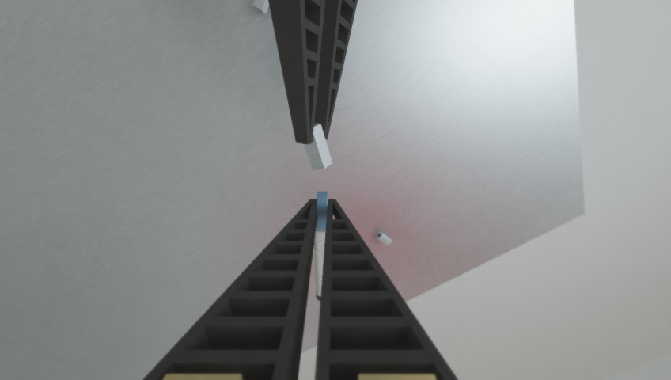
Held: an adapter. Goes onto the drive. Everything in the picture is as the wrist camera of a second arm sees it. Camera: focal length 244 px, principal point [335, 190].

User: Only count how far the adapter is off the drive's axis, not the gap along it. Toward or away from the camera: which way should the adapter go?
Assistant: Toward the camera
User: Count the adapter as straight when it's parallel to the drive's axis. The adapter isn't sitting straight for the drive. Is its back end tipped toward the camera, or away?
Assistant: Away
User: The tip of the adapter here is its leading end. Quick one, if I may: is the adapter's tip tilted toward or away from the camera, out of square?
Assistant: Toward
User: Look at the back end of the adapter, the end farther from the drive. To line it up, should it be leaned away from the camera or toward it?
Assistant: Toward it
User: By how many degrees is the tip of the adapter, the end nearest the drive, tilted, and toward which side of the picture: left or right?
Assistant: 15.3° to the right
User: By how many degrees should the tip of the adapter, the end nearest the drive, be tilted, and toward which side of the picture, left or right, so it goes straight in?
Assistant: 15.3° to the left
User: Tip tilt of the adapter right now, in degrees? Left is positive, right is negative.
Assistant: -15.3°
